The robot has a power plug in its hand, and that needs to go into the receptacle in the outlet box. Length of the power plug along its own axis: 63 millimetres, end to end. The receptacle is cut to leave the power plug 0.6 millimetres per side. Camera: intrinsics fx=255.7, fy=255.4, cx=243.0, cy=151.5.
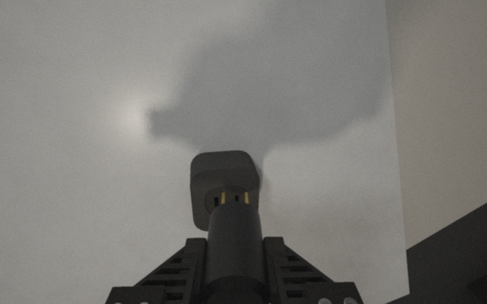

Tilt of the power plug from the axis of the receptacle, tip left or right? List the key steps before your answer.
Tip at [234, 196]
50 mm back along its center line: [235, 275]
If it were straight, that would be at [252, 273]
The difference has a component of 17.7 px left
At about 2.55 px/mm, that's 17.7 / 2.55 = 6.9 mm
Its rear end leans asin(6.9 / 50) = 8° that way, so its tip points right
Answer: Right

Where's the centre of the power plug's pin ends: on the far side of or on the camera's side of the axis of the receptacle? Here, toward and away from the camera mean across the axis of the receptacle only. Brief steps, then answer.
Tip at [234, 196], receptacle at [226, 201]
Gap along the axis ≈ 9.2 mm
Pushed straight in, it lands at [232, 187]
Its miss has a component of 12.4 px towards the camera
Scale that way ≈ 1.33 px/mm
Offset = 12.4 / 1.33 = 9.3 mm
Answer: Camera's side
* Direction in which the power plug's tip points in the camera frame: [-0.03, -0.47, 0.88]
